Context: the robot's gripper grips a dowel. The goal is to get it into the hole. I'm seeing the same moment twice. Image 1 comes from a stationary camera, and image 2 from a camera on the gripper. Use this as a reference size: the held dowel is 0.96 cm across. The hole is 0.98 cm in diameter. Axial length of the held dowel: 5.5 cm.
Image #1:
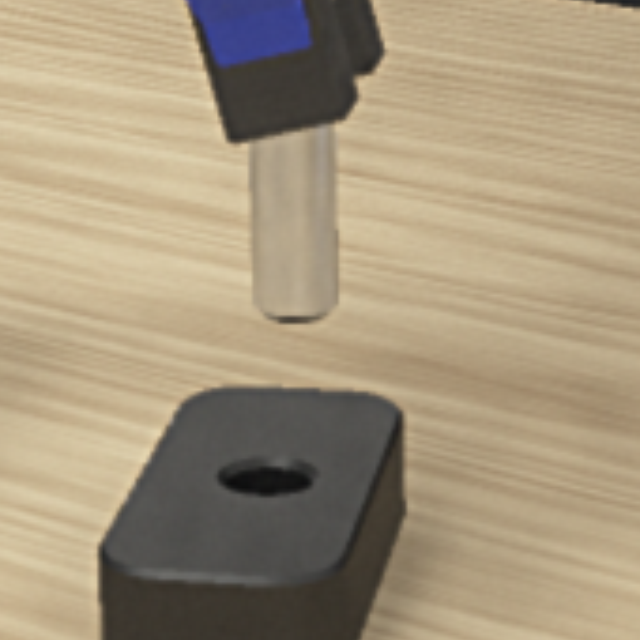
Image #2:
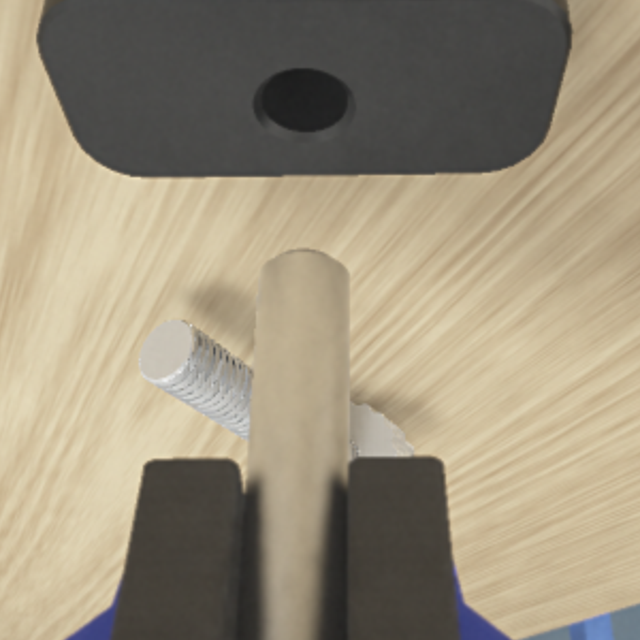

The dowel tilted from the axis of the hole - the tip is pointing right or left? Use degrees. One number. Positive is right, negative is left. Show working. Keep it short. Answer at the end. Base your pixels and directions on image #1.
Tip at (295, 313)
20 mm back along its center line: (292, 140)
If it were straight, that would be at (291, 139)
The difference has a component of 0.3 px right
At about 9.18 px/mm, that's 0.3 / 9.18 = 0.0 mm
Its back end leans asin(0.0 / 20) = 0° that way
Answer: 0
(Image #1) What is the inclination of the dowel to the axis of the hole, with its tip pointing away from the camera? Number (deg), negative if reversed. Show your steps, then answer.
Tip at (295, 313)
20 mm back along its center line: (292, 140)
If it were straight, that would be at (291, 139)
The difference has a component of 0.5 px closer to the camera
At about 2.62 px/mm, that's 0.5 / 2.62 = 0.2 mm
Its back end leans asin(0.2 / 20) = 1° that way, so its tip points farther from the camera
Answer: 1
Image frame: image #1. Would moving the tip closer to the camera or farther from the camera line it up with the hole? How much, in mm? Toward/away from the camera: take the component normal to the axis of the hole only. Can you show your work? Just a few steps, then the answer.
Image #1: tip at (295, 313), hole at (268, 476)
Image #2: tip at (305, 268), hole at (304, 107)
Let g be the gap along the axis, d the offset away from image #1's camera, and s the offset to the right in image #1
s ≈ 3.5 mm
In image #1 it looks 17.7 mm out along the axis: 0.93 g + 0.38 d = 17.7
In image #2 it looks 0.5 mm across the axis (right is positive): 0.96 d + 0.26 s = 0.5
Solving: g = 19.2 mm, d = -0.4 mm
Answer: 0.4 mm farther
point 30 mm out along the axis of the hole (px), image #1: (261, 220)
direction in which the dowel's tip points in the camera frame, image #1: [0.04, 0.97, 0.23]
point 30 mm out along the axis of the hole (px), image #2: (298, 339)
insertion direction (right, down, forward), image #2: [-0.01, -0.88, 0.47]
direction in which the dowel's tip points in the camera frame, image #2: [0.00, -0.88, 0.47]
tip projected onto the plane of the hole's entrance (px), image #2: (308, 129)
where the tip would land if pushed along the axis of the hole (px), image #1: (299, 477)
